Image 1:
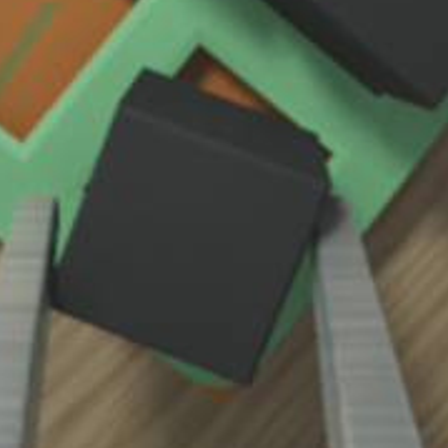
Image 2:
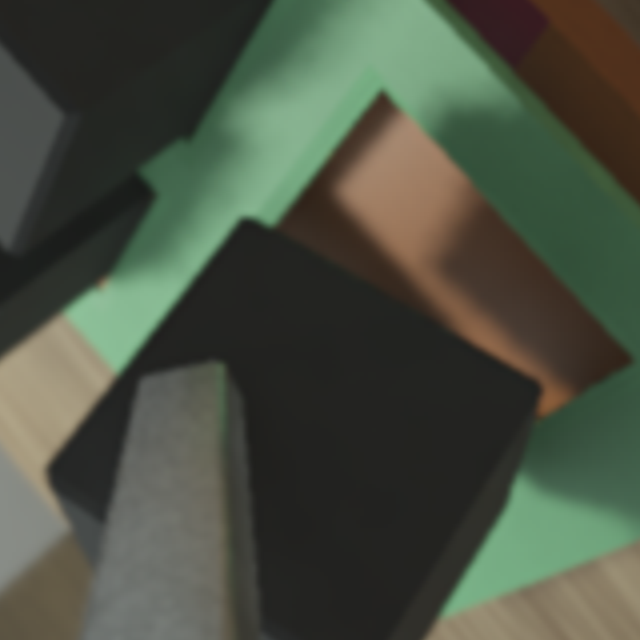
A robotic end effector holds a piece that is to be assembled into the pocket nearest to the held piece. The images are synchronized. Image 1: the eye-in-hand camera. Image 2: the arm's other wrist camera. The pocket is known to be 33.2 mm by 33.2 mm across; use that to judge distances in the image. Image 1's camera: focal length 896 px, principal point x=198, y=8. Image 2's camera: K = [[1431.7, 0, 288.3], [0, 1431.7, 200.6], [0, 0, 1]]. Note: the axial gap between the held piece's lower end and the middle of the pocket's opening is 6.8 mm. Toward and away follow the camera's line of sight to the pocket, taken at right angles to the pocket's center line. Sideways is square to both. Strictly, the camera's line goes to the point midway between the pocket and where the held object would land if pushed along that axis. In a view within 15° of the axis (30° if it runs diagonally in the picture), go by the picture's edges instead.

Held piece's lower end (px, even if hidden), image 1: x=198, y=182
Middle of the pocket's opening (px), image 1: x=212, y=172
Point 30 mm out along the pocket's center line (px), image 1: x=251, y=217
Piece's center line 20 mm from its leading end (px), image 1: x=189, y=222
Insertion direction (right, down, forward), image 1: [-0.18, -0.04, 0.98]
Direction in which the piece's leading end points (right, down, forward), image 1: [0.06, -0.11, 0.99]
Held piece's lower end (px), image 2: x=388, y=362
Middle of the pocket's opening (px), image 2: x=426, y=294
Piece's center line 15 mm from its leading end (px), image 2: x=303, y=486
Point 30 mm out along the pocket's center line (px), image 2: x=215, y=488
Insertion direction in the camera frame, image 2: [0.67, -0.54, 0.52]
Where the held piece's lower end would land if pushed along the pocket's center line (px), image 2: x=430, y=322
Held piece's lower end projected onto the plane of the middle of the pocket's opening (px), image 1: x=191, y=173
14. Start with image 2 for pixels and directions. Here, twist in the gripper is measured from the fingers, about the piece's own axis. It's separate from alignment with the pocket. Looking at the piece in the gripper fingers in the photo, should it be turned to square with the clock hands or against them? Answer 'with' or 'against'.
against
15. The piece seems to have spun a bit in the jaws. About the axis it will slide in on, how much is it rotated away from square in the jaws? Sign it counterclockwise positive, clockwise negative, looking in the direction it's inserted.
-21°
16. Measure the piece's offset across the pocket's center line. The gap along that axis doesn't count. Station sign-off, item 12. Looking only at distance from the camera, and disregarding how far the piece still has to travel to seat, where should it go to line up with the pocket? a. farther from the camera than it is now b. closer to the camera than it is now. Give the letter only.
b
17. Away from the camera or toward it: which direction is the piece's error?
Away from the camera.
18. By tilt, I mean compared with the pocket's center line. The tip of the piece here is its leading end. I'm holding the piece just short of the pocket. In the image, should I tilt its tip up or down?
Down
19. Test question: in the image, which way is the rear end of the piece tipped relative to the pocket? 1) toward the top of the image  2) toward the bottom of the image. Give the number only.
2
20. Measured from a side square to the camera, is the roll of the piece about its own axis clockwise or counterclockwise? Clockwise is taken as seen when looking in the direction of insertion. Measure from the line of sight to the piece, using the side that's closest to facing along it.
Counterclockwise
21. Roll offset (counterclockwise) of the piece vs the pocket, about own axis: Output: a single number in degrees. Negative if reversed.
19
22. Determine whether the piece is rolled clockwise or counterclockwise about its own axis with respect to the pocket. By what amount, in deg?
19° counterclockwise
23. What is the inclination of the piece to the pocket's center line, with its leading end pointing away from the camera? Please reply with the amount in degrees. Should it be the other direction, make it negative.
-8
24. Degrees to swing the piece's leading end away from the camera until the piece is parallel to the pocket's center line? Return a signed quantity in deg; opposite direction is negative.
8
